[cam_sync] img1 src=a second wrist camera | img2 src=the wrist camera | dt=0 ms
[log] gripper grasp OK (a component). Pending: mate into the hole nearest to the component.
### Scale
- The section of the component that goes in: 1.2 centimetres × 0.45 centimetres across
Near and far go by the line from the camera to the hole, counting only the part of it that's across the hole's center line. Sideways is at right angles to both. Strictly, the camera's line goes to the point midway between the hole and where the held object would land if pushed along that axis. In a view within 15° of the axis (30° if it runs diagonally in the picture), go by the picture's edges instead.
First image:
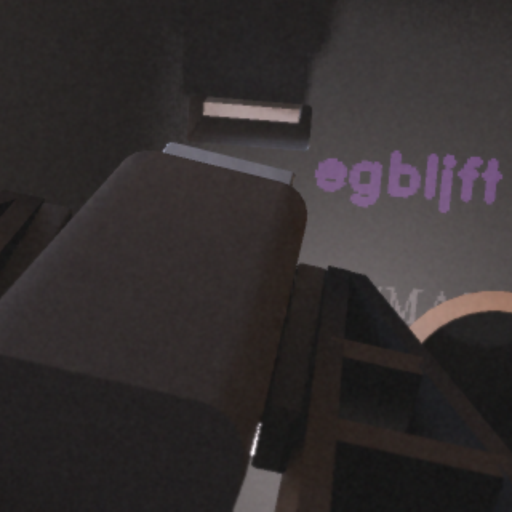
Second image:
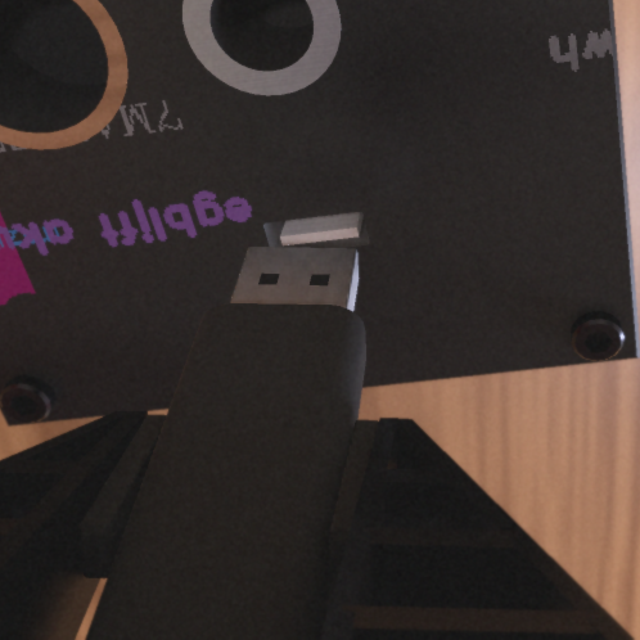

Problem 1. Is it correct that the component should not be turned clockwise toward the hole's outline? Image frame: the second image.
Yes
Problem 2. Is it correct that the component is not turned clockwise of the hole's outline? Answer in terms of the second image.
No
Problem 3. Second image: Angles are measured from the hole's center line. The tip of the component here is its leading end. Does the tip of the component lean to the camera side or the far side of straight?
It leans to the camera side, by 4°.
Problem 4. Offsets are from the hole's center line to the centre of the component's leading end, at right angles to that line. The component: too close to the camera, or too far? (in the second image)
Too close
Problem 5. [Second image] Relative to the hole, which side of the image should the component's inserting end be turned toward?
Right
